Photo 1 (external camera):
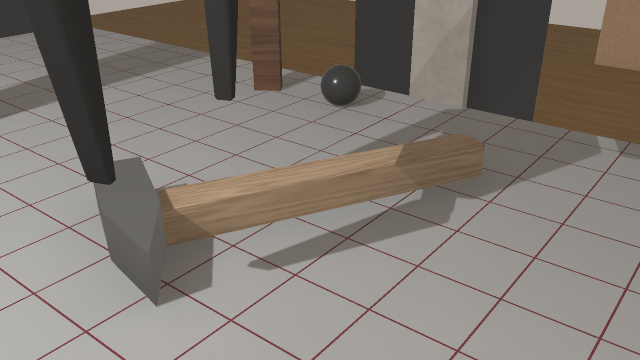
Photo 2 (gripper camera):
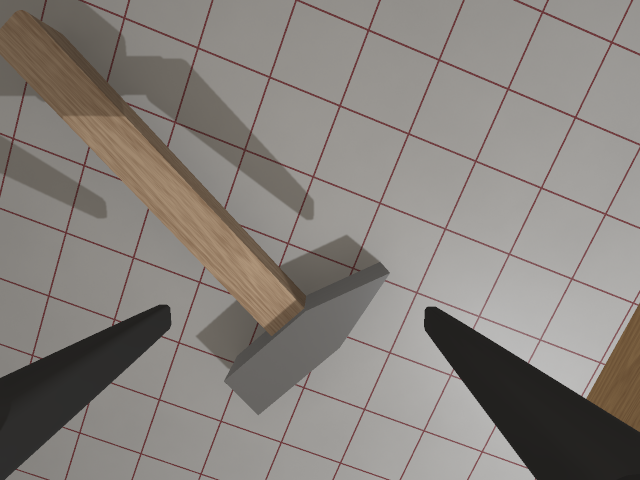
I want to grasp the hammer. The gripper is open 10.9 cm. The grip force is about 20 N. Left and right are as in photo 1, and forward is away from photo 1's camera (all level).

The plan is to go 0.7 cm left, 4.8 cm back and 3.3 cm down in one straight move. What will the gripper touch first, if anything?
Nothing
